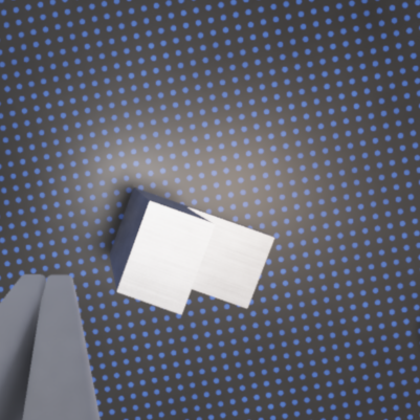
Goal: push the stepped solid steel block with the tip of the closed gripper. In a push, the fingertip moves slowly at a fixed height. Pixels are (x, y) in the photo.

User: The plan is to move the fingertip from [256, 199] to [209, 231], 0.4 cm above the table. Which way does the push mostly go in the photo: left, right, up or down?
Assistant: left

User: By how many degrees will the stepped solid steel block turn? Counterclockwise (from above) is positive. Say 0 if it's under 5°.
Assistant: -28
